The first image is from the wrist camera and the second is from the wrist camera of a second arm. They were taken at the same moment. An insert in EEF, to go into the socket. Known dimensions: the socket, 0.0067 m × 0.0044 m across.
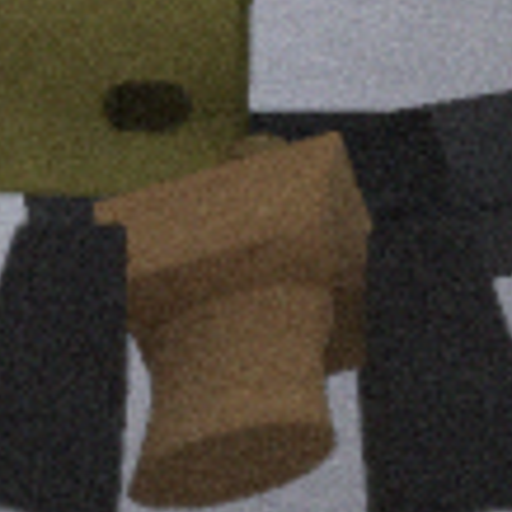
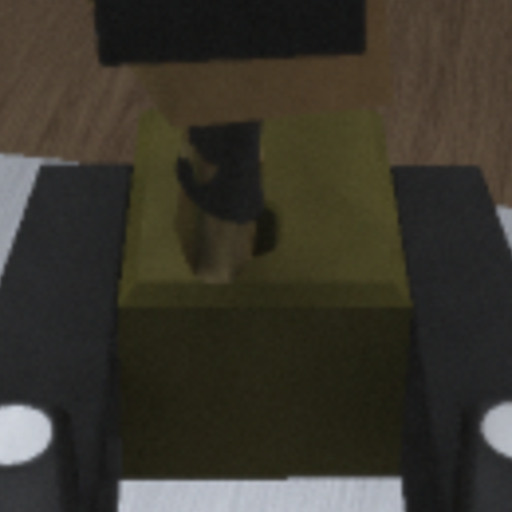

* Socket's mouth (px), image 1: (147, 109)
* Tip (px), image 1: (254, 154)
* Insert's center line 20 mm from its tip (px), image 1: (244, 285)
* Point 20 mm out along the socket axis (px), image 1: (136, 253)
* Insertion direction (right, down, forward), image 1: [-0.05, -0.46, 0.89]
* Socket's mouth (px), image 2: (246, 225)
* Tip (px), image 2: (211, 263)
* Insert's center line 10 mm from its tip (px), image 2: (224, 126)
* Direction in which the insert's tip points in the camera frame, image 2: [-0.12, 0.91, 0.39]
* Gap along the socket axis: 2.6 mm
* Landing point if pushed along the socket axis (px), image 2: (211, 296)
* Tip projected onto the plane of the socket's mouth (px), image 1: (254, 137)

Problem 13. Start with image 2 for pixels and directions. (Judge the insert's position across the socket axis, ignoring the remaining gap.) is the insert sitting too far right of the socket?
no

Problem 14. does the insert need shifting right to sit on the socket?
yes

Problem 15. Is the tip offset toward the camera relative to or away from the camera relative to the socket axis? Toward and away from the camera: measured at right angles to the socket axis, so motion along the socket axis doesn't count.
Toward

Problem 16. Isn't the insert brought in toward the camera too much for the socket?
Yes

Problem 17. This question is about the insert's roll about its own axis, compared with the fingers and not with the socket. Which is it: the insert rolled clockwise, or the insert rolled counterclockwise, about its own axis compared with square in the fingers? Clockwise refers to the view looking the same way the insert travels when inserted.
Counterclockwise

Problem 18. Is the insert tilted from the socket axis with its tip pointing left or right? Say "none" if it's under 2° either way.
Left

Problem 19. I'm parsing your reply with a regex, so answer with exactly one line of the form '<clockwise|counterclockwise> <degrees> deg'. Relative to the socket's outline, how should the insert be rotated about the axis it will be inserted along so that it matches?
clockwise 21 deg

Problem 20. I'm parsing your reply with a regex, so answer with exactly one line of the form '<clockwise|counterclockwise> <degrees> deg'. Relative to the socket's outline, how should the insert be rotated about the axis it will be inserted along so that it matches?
clockwise 21 deg

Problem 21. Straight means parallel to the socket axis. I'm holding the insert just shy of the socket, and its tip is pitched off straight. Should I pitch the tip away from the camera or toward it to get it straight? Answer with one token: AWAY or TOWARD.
AWAY

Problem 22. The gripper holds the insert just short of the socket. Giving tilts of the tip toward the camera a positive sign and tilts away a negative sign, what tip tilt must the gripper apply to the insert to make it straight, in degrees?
-3°

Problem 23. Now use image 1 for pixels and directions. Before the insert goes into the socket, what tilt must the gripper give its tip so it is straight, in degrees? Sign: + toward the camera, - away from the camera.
+4°

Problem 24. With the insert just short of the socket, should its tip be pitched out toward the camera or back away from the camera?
Out toward the camera
